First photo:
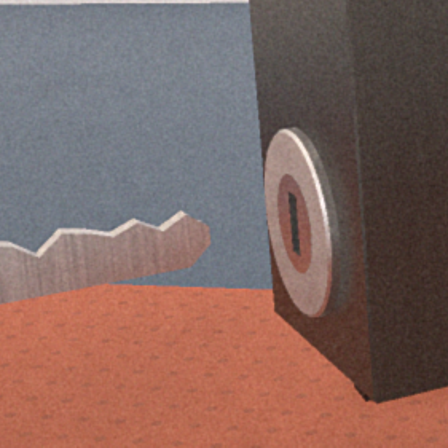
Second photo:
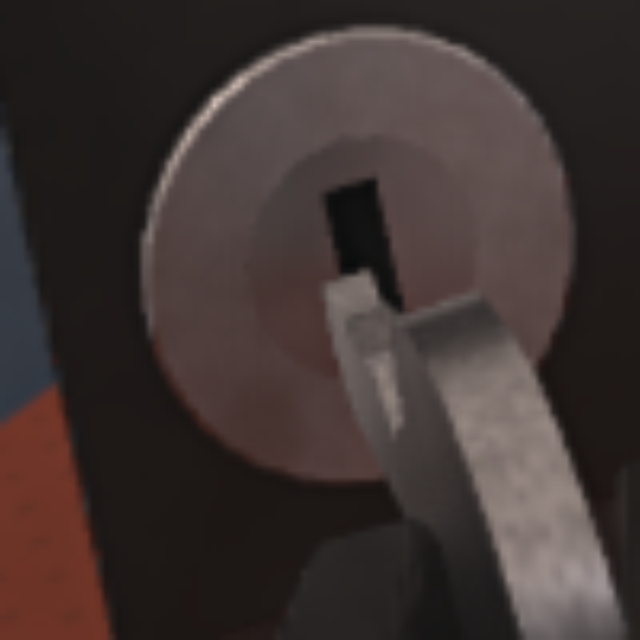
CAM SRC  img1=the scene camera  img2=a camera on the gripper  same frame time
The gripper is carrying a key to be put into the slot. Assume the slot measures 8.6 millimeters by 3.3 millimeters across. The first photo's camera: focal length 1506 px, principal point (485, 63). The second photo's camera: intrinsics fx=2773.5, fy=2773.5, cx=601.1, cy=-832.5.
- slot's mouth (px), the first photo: (294, 223)
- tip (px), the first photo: (207, 232)
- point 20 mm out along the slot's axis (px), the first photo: (149, 250)
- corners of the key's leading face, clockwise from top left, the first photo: (204, 222), (209, 226), (210, 243), (205, 239)
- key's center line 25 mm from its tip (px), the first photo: (17, 268)
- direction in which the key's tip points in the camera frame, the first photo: [0.90, -0.13, 0.42]
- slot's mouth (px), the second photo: (364, 256)
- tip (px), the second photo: (352, 323)
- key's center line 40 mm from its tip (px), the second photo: (510, 605)
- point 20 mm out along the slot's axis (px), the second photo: (430, 355)
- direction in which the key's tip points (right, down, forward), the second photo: [-0.25, 0.11, 0.96]
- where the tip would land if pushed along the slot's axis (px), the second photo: (319, 268)
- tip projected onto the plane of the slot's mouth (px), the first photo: (288, 218)
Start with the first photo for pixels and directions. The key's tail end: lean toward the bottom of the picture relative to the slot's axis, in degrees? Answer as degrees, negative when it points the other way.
0.2
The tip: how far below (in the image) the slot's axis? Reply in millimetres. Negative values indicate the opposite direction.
-1
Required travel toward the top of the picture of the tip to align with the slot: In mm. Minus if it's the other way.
-1
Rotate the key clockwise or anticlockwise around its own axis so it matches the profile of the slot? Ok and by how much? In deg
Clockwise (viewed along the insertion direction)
clockwise, 1.1°
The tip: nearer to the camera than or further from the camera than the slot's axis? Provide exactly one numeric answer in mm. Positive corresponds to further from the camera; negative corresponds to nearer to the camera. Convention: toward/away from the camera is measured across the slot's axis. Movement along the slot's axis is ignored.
3
